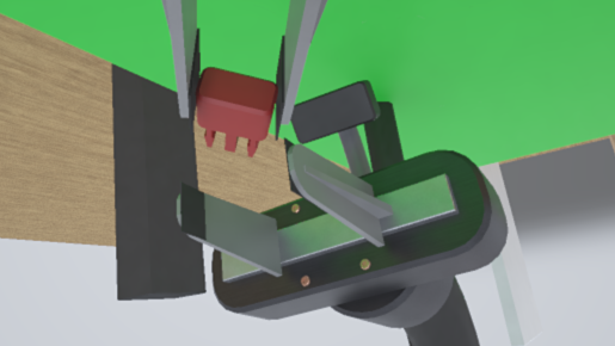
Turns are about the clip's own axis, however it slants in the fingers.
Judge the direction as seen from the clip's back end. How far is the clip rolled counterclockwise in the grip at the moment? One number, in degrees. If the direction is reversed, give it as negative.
-10
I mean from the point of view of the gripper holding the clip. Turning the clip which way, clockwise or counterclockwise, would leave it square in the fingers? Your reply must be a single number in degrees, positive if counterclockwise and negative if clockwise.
10
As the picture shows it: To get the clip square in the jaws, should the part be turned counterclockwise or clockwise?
counterclockwise
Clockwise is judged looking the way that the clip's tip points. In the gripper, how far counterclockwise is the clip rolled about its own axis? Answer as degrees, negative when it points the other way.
-10
